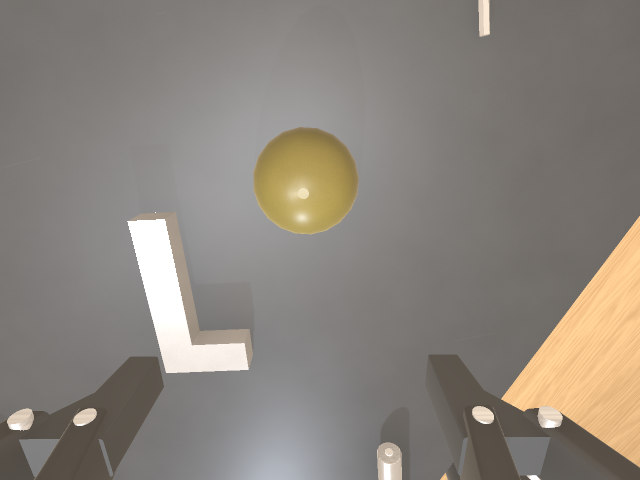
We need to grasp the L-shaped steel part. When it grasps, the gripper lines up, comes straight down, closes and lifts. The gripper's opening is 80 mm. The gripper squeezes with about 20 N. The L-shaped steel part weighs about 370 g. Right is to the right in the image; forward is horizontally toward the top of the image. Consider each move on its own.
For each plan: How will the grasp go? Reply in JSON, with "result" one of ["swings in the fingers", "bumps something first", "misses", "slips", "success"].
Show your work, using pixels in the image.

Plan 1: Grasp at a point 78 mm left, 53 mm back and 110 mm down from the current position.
Open fingertips: (127, 319) and (250, 318)
Their height above the table: 10 mm
Way in: clear.
The fingers overlap it by 6 mm from their tips.
Width at the pads: 20 mm
Once gripped, the pads press on it head-on.
Weight: about 370 g
Center of mass: (184, 310), 9 mm horizontally from the middle of where it's gripped
The pads can hold that.
Answer: {"result": "success"}

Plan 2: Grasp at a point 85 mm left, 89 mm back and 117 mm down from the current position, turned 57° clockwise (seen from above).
Open fingertips: (149, 316) and (224, 396)
Their height above the table: 3 mm
Way in: clear.
The fingers overlap it by 13 mm from their tips.
They meet a corner or a slope.
That's too steep for friction to hold.
Answer: {"result": "slips"}

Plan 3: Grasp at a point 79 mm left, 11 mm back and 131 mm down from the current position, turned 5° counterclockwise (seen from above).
Open fingertips: (130, 252) and (249, 240)
Their height above the table: -11 mm
Way in: a finger hits the table at (247, 254).
Answer: {"result": "bumps something first"}

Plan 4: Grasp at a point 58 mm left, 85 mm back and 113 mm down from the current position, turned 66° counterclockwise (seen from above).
Open fingertips: (207, 399) and (243, 310)
Their height above the table: 7 mm
Way in: clear.
The fingers overlap it by 9 mm from their tips.
Width at the pads: 26 mm
Once gripped, the pads press on it about 10° from head-on.
Weight: about 370 g
Center of mass: (184, 310), 40 mm horizontally from the middle of where it's gripped
That's more twist than the pads can resist.
Answer: {"result": "swings in the fingers"}

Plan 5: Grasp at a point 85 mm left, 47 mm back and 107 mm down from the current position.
Open fingertips: (111, 313) and (237, 312)
Their height above the table: 13 mm
Way in: clear.
The fingers overlap it by 3 mm from their tips.
Width at the pads: 20 mm
Once gripped, the pads press on it head-on.
Weight: about 370 g
Center of mass: (184, 310), 7 mm horizontally from the middle of where it's gripped
The pads can hold that.
Answer: {"result": "success"}

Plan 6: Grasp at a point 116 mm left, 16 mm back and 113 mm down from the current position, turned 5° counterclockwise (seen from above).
Open fingertips: (58, 271) and (184, 258)
Their height above the table: 7 mm
Way in: clear.
The fingers overlap it by 9 mm from their tips.
Width at the pads: 24 mm
Once gripped, the pads press on it about 15° from head-on.
Weight: about 370 g
Center of mass: (184, 310), 35 mm horizontally from the middle of where it's gripped
That's more twist than the pads can resist.
Answer: {"result": "swings in the fingers"}

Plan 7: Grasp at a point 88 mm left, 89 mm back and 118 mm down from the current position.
Open fingertips: (128, 357) and (241, 357)
Their height above the table: 2 mm
Way in: a finger hits the L-shaped steel part at (237, 363).
Answer: {"result": "bumps something first"}

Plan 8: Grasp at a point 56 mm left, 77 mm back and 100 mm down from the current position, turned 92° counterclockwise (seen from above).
Open fingertips: (210, 305) and (229, 408)
Their height above the table: 20 mm
Way in: clear.
Between the pads: nothing. They close 4 mm short of it.
Answer: {"result": "misses"}
